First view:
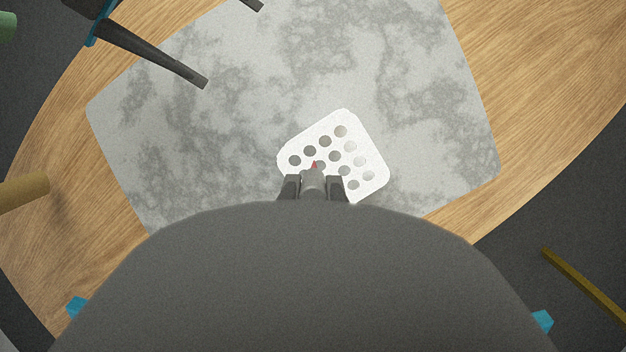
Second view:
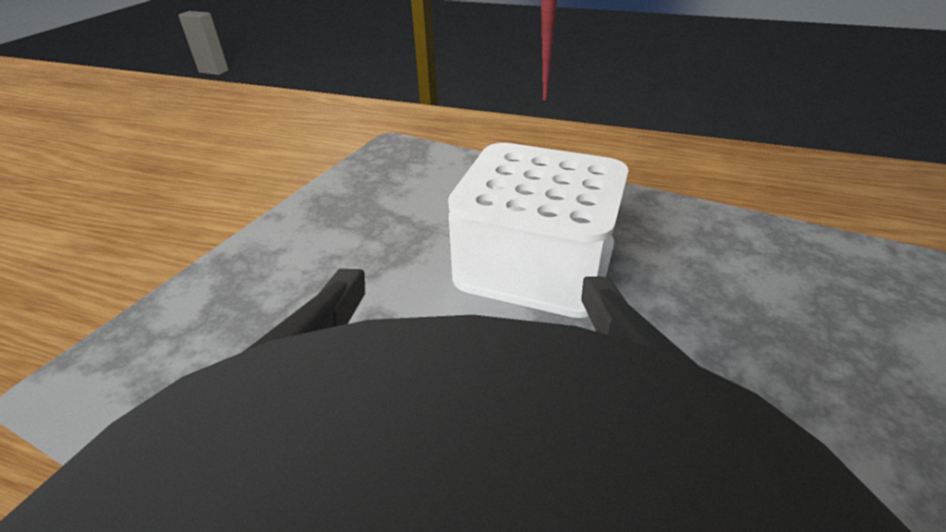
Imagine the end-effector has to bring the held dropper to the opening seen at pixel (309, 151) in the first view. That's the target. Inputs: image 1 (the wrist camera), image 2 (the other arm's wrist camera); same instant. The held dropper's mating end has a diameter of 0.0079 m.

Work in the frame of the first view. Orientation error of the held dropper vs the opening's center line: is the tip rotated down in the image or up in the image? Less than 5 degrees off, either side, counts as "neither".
neither
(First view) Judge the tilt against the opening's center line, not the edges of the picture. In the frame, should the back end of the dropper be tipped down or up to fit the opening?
down
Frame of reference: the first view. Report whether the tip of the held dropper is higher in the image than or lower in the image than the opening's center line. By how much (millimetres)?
4 mm higher
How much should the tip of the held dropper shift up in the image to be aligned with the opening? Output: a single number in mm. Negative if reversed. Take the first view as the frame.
-4
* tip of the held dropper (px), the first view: (314, 161)
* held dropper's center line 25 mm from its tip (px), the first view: (313, 167)
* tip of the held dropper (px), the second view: (545, 99)
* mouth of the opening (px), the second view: (549, 210)
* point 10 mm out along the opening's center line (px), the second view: (550, 194)
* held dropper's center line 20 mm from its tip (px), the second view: (546, 54)
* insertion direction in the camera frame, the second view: [0.01, 0.77, 0.63]
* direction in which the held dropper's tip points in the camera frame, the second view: [0.05, 0.76, 0.65]
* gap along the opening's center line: 60 mm
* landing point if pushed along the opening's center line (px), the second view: (537, 209)
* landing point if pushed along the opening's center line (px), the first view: (314, 147)
